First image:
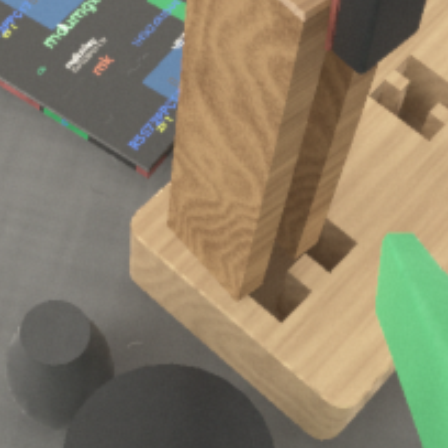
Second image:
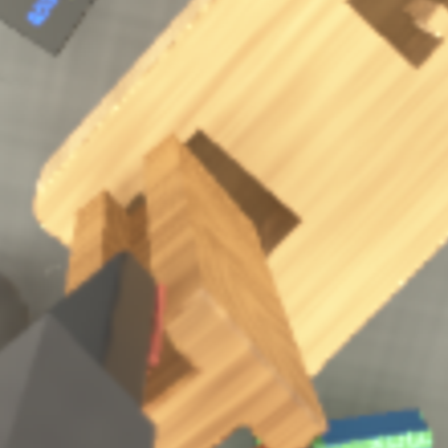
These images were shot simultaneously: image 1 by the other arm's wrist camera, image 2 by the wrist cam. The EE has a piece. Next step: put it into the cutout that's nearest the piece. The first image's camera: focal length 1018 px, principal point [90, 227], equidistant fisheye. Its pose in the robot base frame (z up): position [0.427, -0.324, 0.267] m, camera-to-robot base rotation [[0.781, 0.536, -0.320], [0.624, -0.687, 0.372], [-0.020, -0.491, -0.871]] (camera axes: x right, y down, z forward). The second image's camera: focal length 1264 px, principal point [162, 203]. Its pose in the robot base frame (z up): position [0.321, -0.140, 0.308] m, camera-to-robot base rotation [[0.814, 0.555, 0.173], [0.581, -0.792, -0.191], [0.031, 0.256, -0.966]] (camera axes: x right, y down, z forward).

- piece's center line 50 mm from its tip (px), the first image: [265, 129]
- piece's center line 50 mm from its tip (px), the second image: [173, 286]
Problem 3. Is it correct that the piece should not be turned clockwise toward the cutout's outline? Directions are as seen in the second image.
Yes
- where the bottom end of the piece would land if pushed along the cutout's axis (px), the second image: [164, 217]
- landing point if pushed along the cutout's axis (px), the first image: [242, 235]
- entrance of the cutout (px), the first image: [274, 244]
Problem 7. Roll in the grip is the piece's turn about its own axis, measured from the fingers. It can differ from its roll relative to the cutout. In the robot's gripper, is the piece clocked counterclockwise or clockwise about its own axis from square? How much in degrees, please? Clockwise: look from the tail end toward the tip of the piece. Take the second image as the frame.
clockwise, 1°
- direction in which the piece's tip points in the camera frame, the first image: [0.02, 0.49, 0.87]
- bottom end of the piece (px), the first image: [242, 235]
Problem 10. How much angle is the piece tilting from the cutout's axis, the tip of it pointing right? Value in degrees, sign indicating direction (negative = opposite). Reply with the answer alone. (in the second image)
0
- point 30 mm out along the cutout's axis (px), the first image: [291, 185]
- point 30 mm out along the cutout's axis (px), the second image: [211, 265]
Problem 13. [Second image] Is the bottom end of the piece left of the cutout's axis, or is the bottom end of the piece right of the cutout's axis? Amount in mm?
left, 8.3 mm
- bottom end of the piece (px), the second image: [164, 217]
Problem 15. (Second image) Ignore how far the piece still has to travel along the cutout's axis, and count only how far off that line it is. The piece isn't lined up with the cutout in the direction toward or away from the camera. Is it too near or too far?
Too near
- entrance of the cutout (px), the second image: [203, 226]
